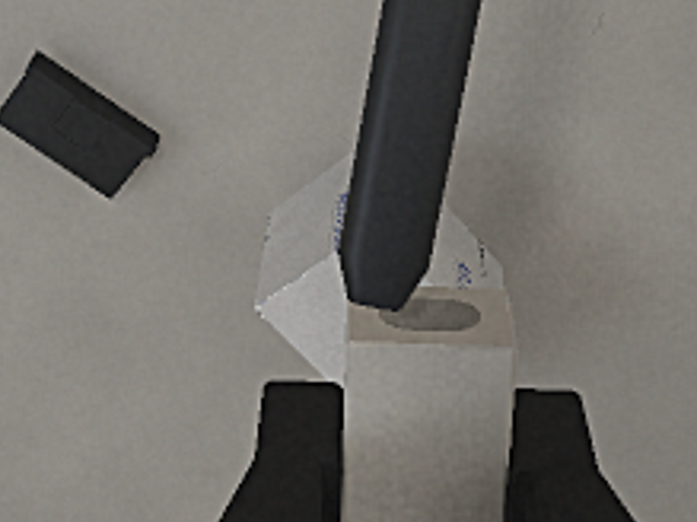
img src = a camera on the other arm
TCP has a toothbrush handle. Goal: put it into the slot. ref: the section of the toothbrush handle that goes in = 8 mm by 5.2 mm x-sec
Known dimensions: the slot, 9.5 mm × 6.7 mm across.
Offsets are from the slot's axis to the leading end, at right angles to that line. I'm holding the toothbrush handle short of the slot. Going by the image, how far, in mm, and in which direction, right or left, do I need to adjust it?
4.9 mm, right
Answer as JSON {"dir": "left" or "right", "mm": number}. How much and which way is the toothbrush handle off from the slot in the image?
{"dir": "left", "mm": 4.9}
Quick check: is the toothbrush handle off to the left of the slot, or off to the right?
It's off to the left.
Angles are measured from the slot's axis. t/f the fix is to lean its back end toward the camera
true
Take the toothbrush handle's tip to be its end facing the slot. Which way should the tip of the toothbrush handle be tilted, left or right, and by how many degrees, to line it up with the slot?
Right, 8 degrees
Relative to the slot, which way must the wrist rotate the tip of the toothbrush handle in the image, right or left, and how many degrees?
Right, 8 degrees
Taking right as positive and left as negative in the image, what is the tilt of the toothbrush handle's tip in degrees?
-8°
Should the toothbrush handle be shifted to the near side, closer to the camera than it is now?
No
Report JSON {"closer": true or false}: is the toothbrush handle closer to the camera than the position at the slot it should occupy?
{"closer": true}
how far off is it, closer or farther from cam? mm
closer, 8.9 mm
